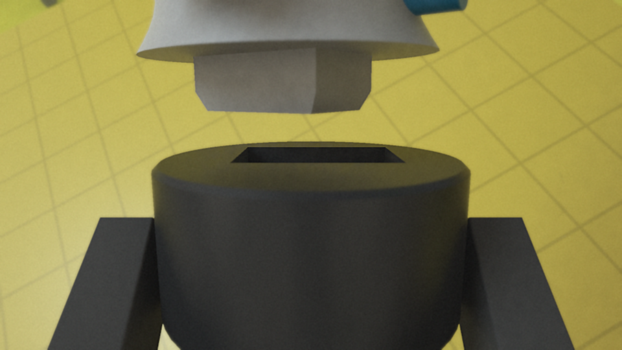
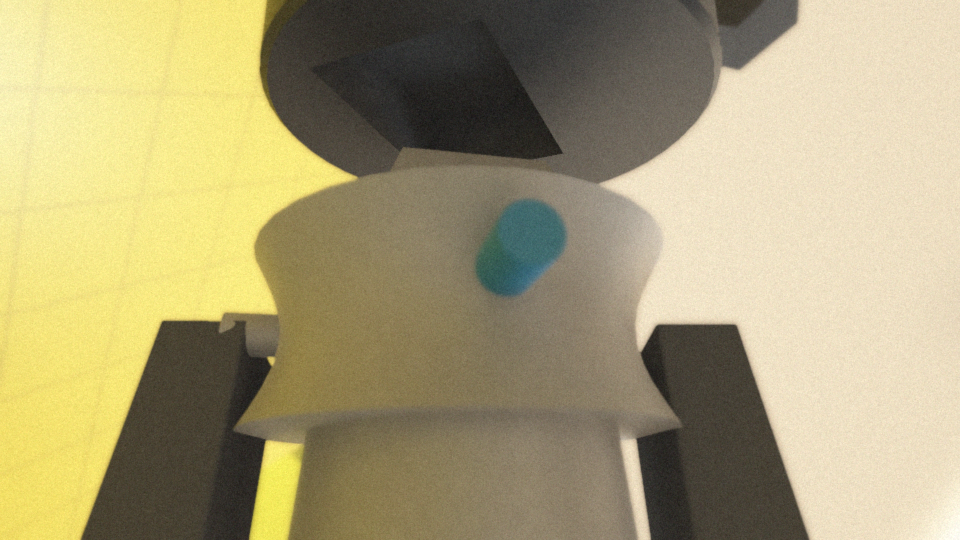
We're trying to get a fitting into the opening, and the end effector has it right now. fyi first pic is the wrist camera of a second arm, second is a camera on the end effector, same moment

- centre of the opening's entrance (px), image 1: (317,154)
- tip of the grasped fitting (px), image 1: (283,110)
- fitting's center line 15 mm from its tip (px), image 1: (281,29)
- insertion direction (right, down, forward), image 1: [0.00, 0.98, 0.19]
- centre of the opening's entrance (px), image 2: (450,115)
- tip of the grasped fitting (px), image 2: (456,198)
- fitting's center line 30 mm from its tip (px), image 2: (455,434)
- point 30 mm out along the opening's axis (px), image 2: (447,352)
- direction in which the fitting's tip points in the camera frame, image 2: [-0.01, -0.95, 0.32]
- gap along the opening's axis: 8.2 mm
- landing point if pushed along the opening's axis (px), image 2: (457,143)
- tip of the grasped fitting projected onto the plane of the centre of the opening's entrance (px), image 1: (283,152)

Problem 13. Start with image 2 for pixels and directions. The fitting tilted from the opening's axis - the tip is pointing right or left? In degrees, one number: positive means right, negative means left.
0

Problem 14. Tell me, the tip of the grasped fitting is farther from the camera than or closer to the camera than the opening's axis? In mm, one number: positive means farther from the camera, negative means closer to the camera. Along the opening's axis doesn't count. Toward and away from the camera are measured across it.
6.8

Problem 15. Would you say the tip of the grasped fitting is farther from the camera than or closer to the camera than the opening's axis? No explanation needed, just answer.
farther

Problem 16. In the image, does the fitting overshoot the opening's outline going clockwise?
Yes.

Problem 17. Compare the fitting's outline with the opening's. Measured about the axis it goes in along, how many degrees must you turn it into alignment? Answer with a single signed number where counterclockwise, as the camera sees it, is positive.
+35 degrees

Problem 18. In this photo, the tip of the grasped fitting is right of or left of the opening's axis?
right

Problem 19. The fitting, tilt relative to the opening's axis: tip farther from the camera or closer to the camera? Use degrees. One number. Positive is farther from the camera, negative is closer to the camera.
0

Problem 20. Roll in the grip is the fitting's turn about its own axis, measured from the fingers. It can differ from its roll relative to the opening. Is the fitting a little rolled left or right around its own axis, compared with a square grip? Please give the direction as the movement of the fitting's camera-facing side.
right

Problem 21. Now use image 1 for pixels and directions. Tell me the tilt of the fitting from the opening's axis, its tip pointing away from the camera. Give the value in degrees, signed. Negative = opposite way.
0
